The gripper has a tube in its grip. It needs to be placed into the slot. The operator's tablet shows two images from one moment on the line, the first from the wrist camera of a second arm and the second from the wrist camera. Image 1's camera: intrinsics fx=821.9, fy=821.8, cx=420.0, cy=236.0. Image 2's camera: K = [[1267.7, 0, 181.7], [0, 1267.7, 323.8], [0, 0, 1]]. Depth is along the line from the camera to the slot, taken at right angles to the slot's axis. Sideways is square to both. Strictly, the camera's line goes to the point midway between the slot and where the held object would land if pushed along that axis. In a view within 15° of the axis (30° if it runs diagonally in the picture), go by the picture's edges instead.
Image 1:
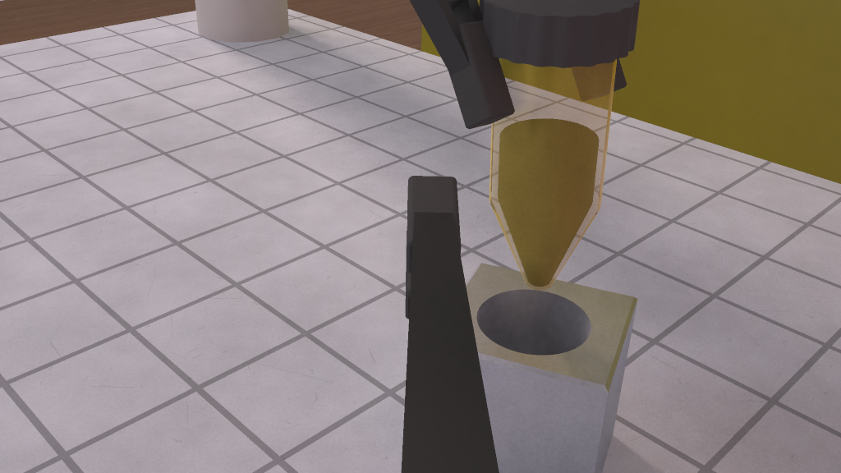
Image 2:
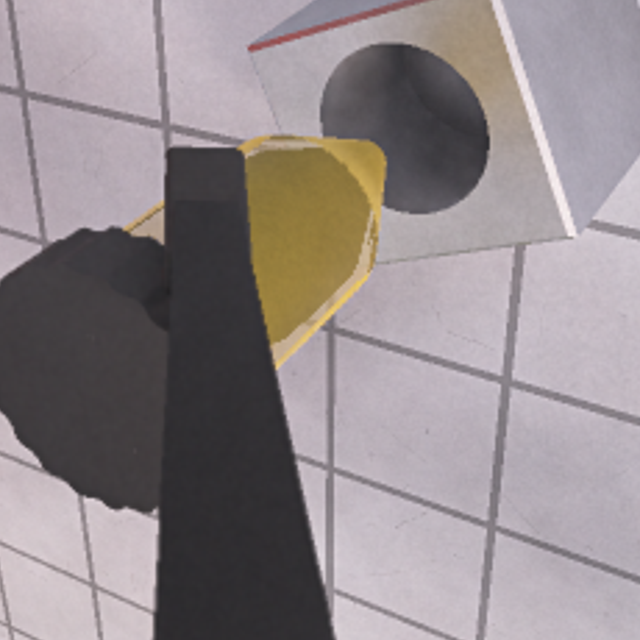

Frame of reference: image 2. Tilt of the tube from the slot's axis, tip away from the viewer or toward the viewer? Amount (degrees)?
away, 2°
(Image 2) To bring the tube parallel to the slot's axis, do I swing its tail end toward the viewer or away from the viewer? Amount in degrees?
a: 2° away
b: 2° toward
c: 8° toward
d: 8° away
a
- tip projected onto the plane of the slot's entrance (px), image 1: (534, 321)
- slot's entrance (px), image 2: (401, 131)
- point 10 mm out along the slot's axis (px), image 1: (537, 289)
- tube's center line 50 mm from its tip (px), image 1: (551, 106)
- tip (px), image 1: (538, 282)
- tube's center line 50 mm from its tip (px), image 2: (203, 297)
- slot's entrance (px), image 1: (533, 320)
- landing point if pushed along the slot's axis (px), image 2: (399, 130)
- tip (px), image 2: (366, 160)
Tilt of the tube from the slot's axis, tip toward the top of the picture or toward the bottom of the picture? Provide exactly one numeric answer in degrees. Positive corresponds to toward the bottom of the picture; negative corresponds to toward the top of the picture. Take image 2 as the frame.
1
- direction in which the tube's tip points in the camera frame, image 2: [0.54, -0.46, 0.70]
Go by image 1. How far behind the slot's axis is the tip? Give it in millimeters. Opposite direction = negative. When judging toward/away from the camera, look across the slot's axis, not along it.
-0.3
